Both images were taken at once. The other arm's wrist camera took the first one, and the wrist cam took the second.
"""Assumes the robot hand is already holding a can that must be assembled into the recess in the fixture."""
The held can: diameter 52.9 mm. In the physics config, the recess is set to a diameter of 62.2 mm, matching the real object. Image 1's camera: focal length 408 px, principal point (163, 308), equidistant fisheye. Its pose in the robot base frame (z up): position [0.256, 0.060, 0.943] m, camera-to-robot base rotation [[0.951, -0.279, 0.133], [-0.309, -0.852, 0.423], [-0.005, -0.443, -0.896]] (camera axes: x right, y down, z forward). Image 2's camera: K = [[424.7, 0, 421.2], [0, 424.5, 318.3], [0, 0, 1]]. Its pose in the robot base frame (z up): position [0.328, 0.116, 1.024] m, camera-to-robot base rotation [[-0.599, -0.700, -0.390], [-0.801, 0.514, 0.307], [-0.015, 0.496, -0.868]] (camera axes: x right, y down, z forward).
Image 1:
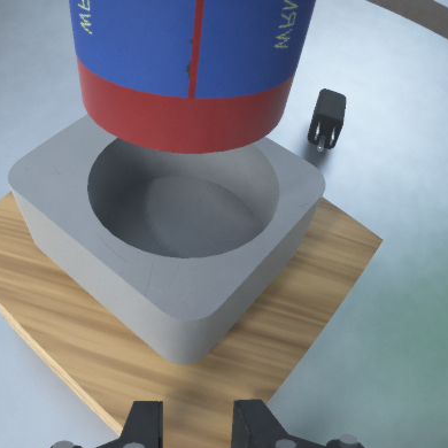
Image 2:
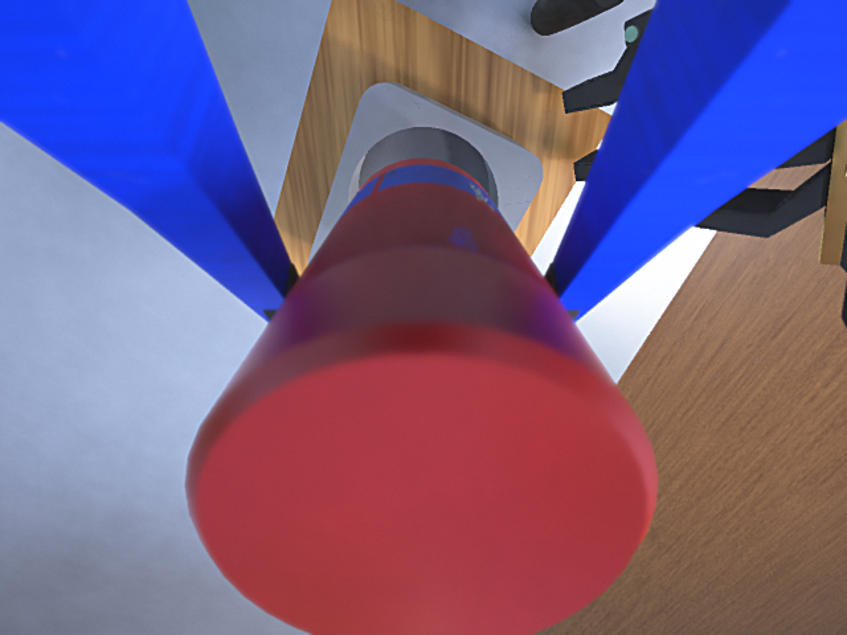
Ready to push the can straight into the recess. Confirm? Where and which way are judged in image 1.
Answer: Yes. It's lined up and straight, so guide it straight in.
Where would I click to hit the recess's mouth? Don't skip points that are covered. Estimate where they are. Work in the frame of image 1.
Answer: (184, 178)
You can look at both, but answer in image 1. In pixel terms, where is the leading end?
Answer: (183, 92)
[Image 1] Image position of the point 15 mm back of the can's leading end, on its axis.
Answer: (187, 44)
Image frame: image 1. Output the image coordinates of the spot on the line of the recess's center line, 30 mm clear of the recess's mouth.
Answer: (187, 101)
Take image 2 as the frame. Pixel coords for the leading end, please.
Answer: (421, 237)
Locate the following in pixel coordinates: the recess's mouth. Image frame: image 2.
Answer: (422, 208)
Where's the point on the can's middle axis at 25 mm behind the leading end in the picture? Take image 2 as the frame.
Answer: (421, 262)
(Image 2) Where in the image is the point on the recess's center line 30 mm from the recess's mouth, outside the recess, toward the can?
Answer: (421, 231)
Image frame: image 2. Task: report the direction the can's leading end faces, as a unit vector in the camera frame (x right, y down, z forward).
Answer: [0.00, -0.46, 0.89]
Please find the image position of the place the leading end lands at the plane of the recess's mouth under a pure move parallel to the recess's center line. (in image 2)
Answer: (422, 211)
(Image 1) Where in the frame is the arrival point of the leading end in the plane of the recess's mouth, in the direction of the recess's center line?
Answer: (180, 177)
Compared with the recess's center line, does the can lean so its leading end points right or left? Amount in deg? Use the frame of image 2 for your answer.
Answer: 1 degree left
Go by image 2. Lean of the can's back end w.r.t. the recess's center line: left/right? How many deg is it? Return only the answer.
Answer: 1 degree right
